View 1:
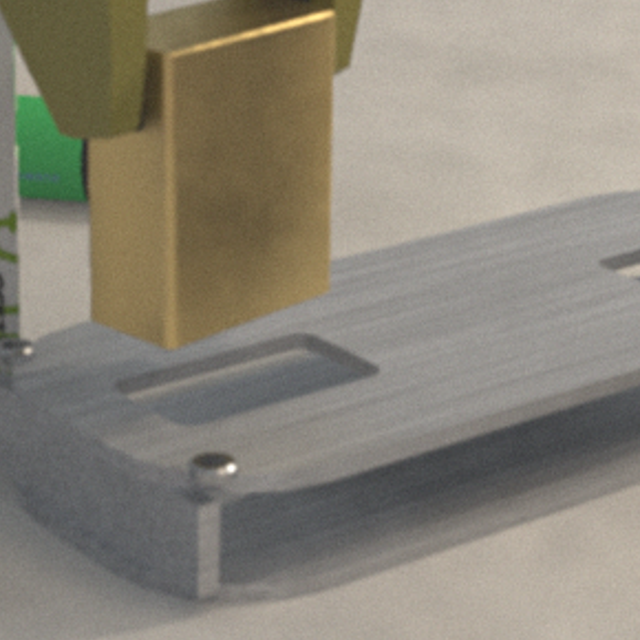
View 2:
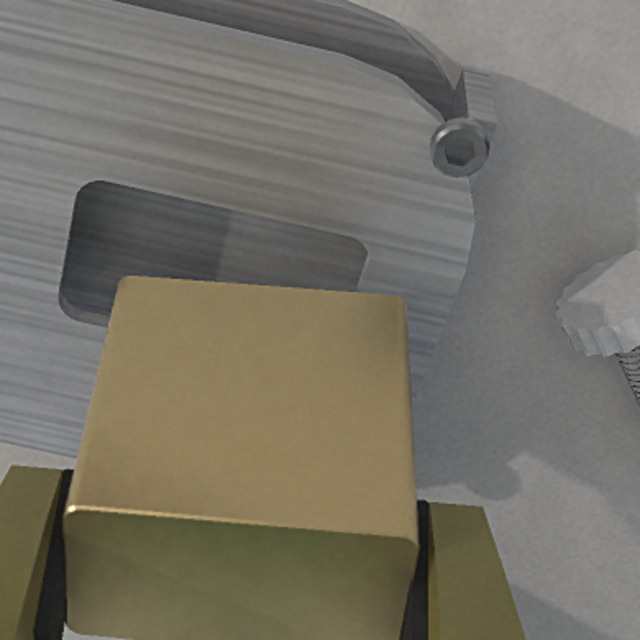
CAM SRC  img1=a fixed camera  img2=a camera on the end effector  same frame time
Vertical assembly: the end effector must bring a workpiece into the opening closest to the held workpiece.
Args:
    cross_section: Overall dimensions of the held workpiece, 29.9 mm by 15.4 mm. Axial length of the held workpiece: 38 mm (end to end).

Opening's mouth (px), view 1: (247, 377)
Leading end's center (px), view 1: (212, 305)
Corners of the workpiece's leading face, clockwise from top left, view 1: (85, 319), (250, 262), (334, 291), (170, 352)
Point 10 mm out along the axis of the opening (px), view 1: (248, 306)
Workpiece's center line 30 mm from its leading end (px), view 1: (212, 80)
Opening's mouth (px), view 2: (209, 280)
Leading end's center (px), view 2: (256, 346)
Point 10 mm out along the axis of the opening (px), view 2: (202, 329)
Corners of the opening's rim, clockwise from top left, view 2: (79, 174), (375, 242), (329, 377), (54, 316)
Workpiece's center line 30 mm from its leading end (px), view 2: (239, 530)
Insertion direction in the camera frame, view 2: [0.12, -0.65, 0.75]
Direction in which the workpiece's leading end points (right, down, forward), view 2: [0.12, -0.65, 0.75]
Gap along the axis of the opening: 12 mm
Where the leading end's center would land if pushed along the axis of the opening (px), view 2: (262, 289)
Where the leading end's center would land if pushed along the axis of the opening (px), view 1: (212, 388)

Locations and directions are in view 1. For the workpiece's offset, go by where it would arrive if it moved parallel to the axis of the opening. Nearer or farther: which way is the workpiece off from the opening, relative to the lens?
Nearer

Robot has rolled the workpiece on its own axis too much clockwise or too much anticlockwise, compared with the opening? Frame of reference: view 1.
anticlockwise

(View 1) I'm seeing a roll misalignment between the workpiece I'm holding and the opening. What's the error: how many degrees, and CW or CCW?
10° CCW

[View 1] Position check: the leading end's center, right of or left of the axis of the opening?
Left

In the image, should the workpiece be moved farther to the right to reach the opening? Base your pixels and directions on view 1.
Yes

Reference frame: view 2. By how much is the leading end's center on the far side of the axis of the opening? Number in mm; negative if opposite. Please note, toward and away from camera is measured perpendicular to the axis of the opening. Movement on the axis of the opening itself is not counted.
0

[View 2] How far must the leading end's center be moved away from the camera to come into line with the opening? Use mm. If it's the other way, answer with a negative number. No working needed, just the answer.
0

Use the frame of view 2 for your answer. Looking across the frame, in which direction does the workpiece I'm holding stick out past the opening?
To the right.
